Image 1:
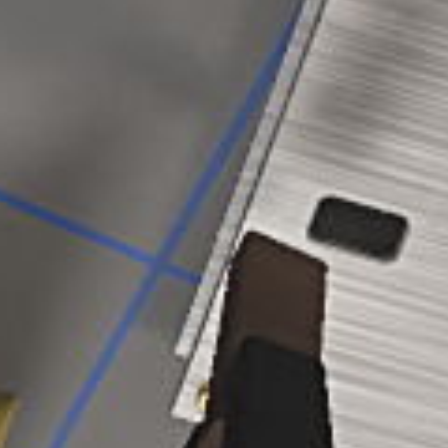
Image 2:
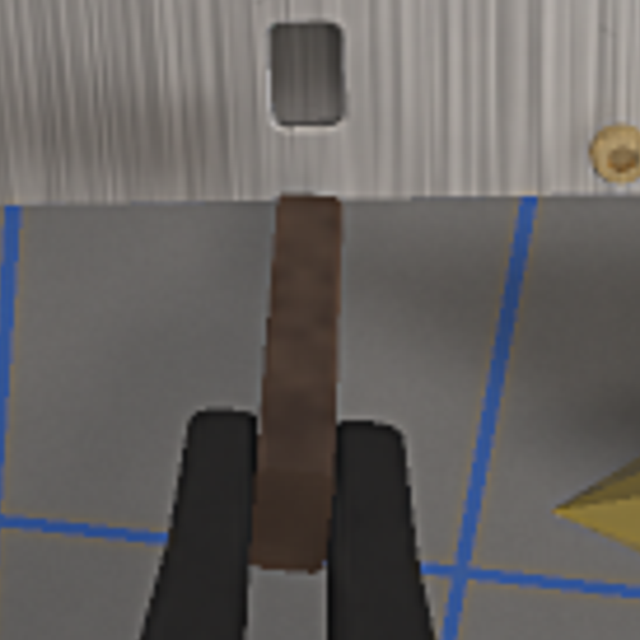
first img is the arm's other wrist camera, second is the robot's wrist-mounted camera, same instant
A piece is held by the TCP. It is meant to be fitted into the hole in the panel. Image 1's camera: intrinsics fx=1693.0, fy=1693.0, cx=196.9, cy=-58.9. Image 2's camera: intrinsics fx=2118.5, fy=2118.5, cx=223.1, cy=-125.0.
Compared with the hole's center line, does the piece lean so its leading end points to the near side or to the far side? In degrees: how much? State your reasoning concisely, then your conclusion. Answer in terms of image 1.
If it were straight, the piece would be seen about 35° from end-on
It's seen about 32° from end-on
Its back end leans 35 - 32 = 3° to the near side, so its leading end points to the far side
Final answer: far side, 3°
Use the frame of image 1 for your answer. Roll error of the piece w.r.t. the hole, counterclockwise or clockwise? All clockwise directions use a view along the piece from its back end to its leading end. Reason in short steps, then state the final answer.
Across its leading end, its midline runs from (237, 247) to (319, 283)
Matched to the hole, that would run from (235, 251) to (321, 279)
So it's rolled about 7° clockwise
Final answer: clockwise
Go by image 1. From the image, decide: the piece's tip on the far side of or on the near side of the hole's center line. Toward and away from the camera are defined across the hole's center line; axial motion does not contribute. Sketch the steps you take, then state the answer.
Image 1: leading end at (278, 265), hole at (358, 230)
Image 2: leading end at (306, 241), hole at (306, 77)
Let g be the gap along the axis, d the offset away from image 1's camera, and s the offset to the right in image 1
s ≈ -9.9 mm
In image 1 it looks 3.7 mm out along the axis: 0.55 g + 0.83 d + 0.03 s = 3.7
In image 2 it looks 15.5 mm out along the axis: 0.49 g - 0.35 d - 0.8 s = 15.5
Solving: g = 12.8 mm, d = -3.7 mm
Final answer: near side
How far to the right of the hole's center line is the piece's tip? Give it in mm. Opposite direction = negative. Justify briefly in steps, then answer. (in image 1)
Leading end at (278, 265), hole at (358, 230)
Gap along the axis ≈ 12.9 mm
Pushed straight in, it lands at (279, 206)
Its miss has a component of 78.0 px left
Scale that way ≈ 7.87 px/mm
Offset = 78.0 / 7.87 = 9.9 mm
Final answer: -9.9
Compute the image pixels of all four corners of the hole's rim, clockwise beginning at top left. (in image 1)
(323, 194), (411, 220), (392, 265), (305, 240)
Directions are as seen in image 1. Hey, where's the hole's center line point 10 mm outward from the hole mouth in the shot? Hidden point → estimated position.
(360, 275)
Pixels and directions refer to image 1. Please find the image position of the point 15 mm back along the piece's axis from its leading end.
(269, 337)
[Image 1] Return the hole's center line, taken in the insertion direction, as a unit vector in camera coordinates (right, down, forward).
[0.05, -0.40, 0.91]
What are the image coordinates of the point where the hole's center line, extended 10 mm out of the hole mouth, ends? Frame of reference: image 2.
(304, 128)
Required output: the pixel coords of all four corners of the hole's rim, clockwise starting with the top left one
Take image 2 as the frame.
(267, 25), (340, 23), (344, 128), (272, 129)
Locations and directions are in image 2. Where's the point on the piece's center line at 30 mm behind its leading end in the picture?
(293, 464)
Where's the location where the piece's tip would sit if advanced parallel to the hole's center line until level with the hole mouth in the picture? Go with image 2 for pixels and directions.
(308, 169)
